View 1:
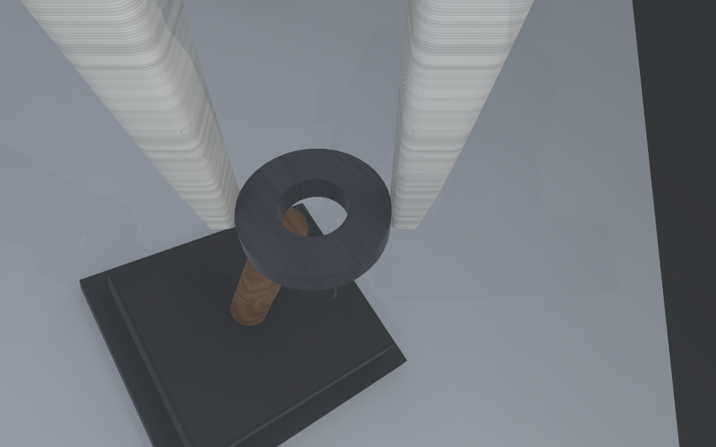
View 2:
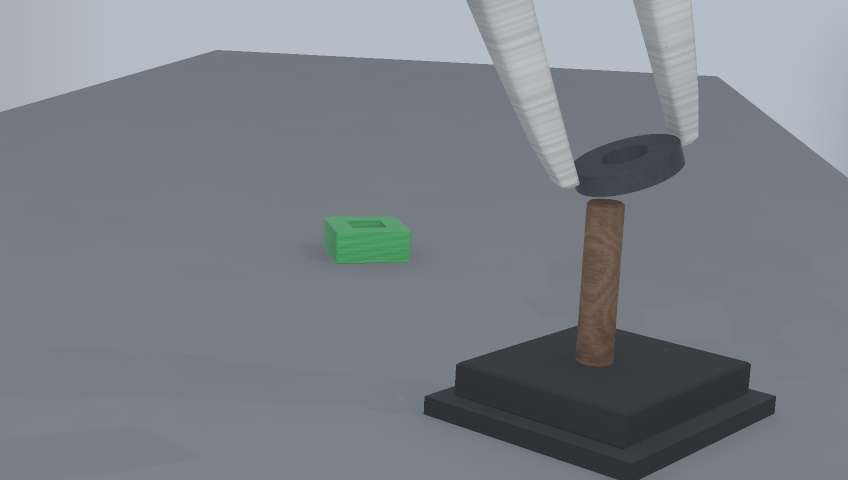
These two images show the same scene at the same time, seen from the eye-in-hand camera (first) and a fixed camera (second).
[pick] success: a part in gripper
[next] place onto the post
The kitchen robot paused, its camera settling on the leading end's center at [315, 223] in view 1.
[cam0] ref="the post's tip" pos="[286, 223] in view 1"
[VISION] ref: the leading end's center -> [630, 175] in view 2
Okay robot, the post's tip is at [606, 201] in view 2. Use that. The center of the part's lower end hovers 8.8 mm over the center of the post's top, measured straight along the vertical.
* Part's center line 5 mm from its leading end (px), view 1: [313, 210]
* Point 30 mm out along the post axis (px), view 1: [323, 136]
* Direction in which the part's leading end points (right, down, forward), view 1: [0.00, 0.56, 0.83]
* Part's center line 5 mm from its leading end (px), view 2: [625, 159]
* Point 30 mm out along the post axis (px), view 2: [613, 99]
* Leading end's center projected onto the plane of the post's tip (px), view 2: [627, 204]
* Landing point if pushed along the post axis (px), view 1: [304, 244]
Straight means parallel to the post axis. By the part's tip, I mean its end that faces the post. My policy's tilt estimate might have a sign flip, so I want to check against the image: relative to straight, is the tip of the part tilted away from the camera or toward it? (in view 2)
The tip is tilted away from the camera.
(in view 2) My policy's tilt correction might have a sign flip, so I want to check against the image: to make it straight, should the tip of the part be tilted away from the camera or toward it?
The tip should be tilted toward the camera.
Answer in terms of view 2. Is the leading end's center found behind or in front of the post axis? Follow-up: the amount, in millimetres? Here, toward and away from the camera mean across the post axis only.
2.7 mm in front
